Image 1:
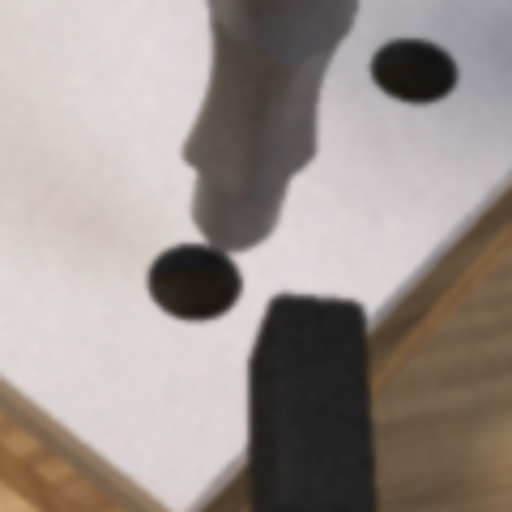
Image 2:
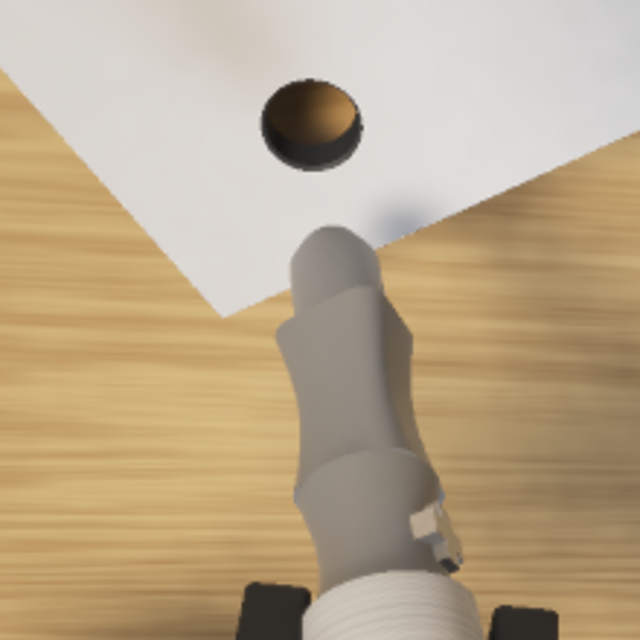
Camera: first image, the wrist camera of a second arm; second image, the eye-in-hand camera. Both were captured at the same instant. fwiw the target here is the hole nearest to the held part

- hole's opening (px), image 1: x=194, y=281
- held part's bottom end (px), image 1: x=230, y=228
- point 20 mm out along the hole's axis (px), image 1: x=206, y=187
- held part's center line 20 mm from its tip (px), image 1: x=257, y=117
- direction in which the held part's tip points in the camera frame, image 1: [-0.05, 0.56, 0.83]
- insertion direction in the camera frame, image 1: [0.01, 0.54, 0.84]
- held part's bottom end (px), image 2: x=331, y=251
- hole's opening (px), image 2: x=312, y=127
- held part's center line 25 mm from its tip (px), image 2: x=356, y=409
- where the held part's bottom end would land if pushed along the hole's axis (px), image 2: x=326, y=160
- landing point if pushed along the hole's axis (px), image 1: x=219, y=305
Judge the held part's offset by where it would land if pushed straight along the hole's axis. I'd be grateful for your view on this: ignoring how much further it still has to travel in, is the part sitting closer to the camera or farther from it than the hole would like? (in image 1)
closer
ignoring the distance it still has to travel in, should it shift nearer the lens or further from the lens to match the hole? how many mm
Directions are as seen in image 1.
further from the lens, 3.2 mm
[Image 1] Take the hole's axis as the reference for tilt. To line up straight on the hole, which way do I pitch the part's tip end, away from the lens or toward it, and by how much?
Away from the lens, 2°
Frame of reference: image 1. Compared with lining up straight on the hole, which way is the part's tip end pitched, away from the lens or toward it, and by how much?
Toward the lens, 2°
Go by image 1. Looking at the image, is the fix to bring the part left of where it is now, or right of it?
The fix is to bring it left.
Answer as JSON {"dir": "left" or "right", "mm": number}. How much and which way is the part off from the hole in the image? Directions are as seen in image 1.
{"dir": "right", "mm": 3.6}
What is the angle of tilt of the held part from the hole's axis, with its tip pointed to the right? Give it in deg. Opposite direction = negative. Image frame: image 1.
-3
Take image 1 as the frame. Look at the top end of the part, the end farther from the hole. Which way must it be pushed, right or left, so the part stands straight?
Left
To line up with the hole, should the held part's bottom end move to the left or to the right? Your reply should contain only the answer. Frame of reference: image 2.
left
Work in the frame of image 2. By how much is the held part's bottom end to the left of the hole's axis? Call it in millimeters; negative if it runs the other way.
-1.5
